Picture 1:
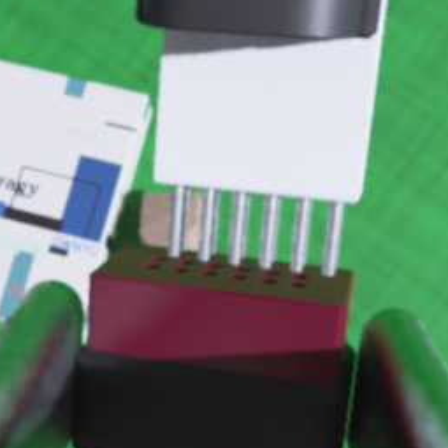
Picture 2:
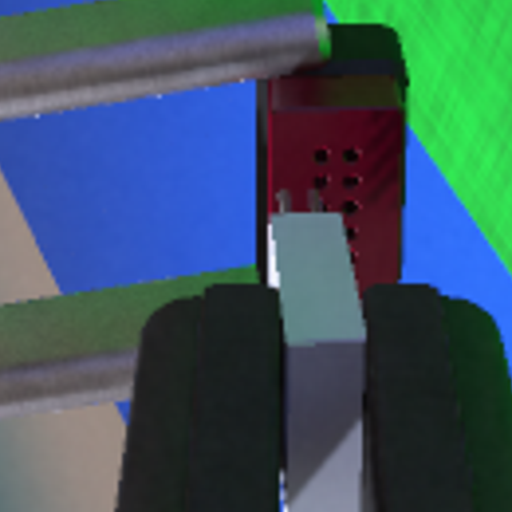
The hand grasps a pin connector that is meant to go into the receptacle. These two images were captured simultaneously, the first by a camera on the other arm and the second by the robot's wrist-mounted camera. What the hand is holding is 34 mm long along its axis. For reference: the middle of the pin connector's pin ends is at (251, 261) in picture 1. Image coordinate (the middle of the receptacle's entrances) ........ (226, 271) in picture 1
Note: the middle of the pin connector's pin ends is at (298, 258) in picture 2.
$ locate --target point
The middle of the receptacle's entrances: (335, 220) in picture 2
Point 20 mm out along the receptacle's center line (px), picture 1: (240, 101)
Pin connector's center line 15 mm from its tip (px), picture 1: (264, 127)
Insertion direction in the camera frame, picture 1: [-0.05, 0.94, 0.33]
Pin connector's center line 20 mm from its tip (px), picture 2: (312, 352)
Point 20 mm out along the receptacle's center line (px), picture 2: (345, 310)
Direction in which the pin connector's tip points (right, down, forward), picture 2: [-0.06, -0.38, 0.92]
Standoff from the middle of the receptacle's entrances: 2.9 mm
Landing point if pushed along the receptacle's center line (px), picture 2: (297, 246)
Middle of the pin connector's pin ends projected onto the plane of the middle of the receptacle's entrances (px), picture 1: (249, 285)
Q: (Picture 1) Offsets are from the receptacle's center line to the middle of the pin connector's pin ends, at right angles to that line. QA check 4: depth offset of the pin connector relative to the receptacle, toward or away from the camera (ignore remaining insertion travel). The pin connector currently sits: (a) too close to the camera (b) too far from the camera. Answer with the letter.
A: a
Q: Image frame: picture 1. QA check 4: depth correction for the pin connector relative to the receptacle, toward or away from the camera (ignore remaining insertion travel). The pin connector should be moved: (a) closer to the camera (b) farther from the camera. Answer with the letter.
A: b
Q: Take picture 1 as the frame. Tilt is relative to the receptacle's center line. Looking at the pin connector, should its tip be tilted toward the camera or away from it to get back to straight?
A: away
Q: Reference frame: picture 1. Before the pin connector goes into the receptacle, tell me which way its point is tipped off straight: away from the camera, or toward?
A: Toward
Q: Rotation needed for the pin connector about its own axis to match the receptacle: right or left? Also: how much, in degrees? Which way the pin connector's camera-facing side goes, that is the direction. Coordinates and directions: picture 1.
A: 0 deg
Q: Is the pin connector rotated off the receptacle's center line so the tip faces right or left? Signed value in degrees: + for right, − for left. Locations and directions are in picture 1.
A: 0
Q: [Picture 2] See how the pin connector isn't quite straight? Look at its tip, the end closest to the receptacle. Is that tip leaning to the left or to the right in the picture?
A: Left
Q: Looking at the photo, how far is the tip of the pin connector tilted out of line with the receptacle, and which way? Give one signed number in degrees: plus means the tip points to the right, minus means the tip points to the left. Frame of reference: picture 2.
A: -3°
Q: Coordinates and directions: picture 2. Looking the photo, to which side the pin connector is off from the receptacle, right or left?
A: Left
